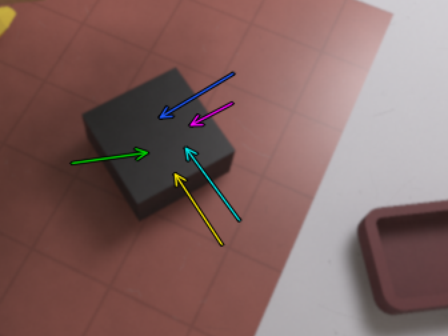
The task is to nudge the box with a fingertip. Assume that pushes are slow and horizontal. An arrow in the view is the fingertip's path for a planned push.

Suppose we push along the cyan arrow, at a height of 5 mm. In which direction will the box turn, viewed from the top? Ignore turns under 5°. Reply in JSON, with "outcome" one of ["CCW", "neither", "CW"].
{"outcome": "CCW"}
